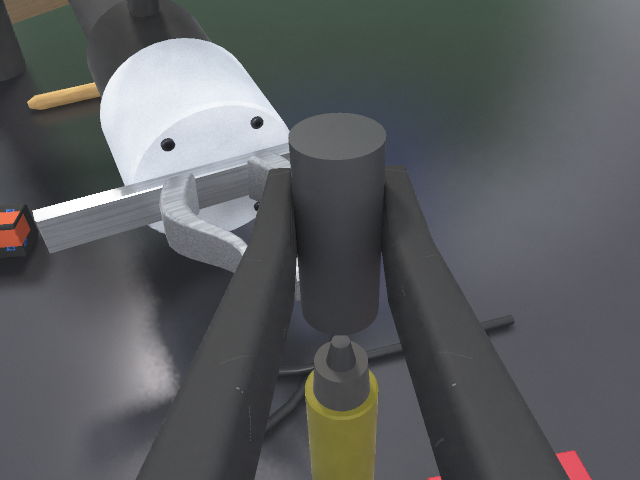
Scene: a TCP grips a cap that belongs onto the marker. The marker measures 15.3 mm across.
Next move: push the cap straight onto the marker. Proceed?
Yes. It's lined up and straight, so guide it straight on.
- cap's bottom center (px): (340, 307)
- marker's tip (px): (340, 341)
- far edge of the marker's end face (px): (340, 334)
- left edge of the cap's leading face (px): (301, 307)
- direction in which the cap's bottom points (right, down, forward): [0.03, 0.78, 0.63]
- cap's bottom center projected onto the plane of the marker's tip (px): (340, 340)
